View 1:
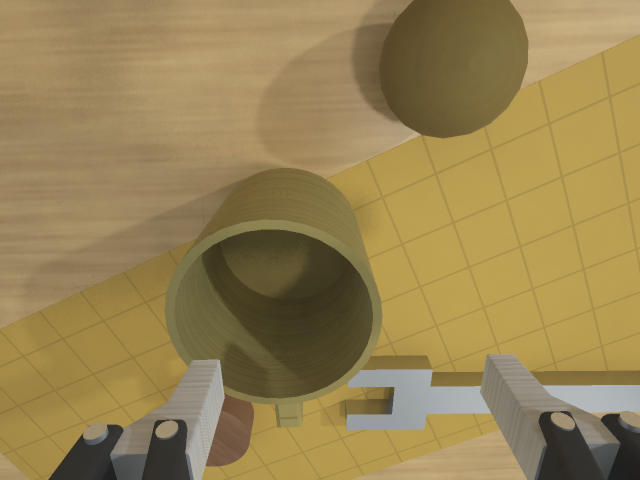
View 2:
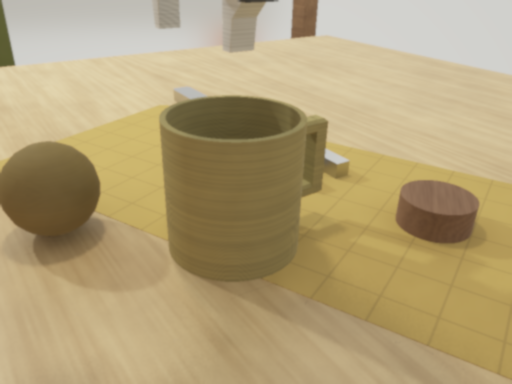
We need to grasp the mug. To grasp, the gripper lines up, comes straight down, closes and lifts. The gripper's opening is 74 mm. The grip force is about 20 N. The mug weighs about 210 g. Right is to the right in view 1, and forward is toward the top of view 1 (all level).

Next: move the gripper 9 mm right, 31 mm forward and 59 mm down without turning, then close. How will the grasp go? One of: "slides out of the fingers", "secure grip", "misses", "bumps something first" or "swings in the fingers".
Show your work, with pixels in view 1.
Open fingertips: [271, 211] and [460, 208]
Their height above the table: 63 mm
Way in: a finger hits the mug at [242, 223].
Answer: bumps something first
